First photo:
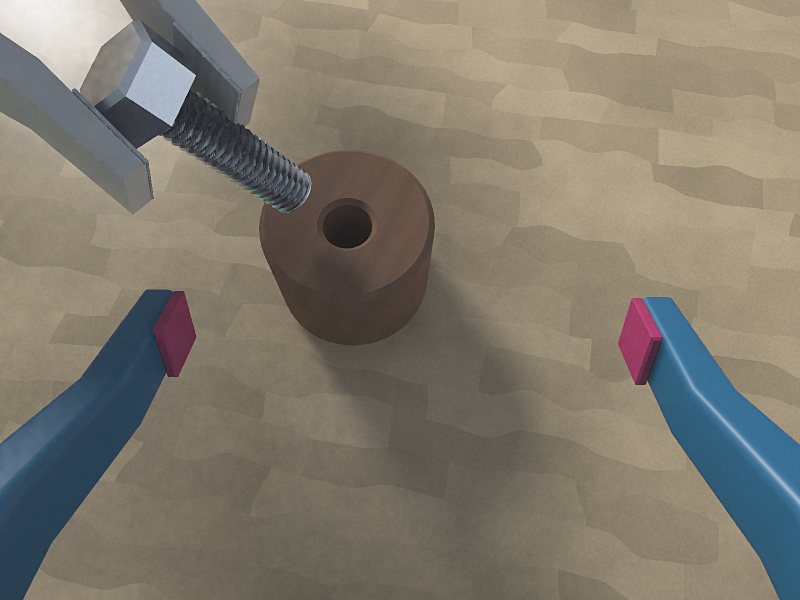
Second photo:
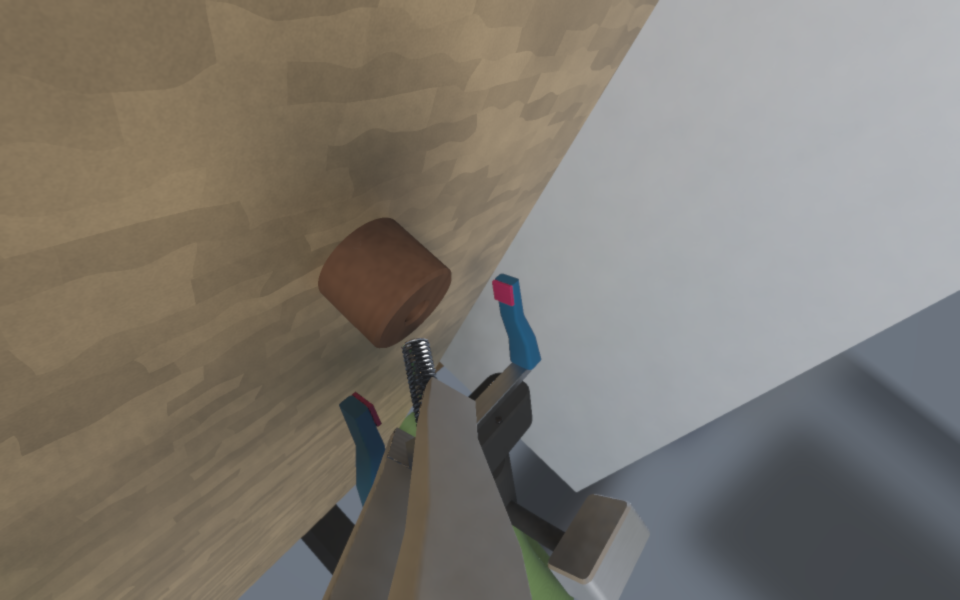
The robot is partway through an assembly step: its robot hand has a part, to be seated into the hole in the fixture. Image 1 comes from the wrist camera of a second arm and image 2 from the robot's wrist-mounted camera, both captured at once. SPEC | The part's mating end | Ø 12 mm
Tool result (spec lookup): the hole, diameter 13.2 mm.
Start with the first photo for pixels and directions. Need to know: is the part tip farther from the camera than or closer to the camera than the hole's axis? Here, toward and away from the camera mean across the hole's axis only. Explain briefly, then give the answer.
The first photo: tip at [294, 192], hole at [347, 223]
The second photo: tip at [415, 343], hole at [416, 312]
Let g be the gap along the axis, d the offset away from the first photo's camera, and s the offset to the right in the first photo
s ≈ -11.4 mm
In the first photo it looks 9.2 mm out along the axis: 0.5 g + 0.87 d + 0.06 s = 9.2
In the second photo it looks 8.5 mm out along the axis: 0.96 g - 0.26 d + 0.06 s = 8.5
Solving: g = 10.9 mm, d = 5.1 mm
Answer: farther
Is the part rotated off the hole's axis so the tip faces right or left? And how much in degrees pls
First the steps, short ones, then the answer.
Tip at [294, 192]
30 mm back along its center line: [194, 124]
If it were straight, that would be at [271, 110]
The difference has a component of 81.6 px left
At about 5.02 px/mm, that's 81.6 / 5.02 = 16.3 mm
Its rear end leans asin(16.3 / 30) = 33° that way, so its tip points right
Answer: 33° right
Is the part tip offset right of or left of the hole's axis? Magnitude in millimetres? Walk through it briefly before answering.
Tip at [294, 192], hole at [347, 223]
Gap along the axis ≈ 10.9 mm
Pushed straight in, it lands at [300, 215]
Its miss has a component of 43.6 px left
Scale that way ≈ 3.81 px/mm
Offset = 43.6 / 3.81 = 11.4 mm
Answer: 11.4 mm left
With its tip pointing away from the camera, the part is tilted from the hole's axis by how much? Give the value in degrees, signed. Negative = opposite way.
-10
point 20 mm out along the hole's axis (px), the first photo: [341, 180]
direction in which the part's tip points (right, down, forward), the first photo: [0.55, 0.33, 0.77]
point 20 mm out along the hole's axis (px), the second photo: [449, 343]
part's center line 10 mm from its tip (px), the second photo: [419, 366]
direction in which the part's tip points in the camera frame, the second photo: [-0.26, -0.85, 0.47]
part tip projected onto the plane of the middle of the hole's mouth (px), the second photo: [396, 326]
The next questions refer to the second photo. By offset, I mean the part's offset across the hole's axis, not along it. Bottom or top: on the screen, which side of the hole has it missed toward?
bottom
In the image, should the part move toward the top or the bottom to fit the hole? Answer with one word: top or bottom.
top
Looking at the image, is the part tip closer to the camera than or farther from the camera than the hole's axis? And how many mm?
7.4 mm closer
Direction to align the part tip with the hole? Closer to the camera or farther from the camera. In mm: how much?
7.4 mm farther
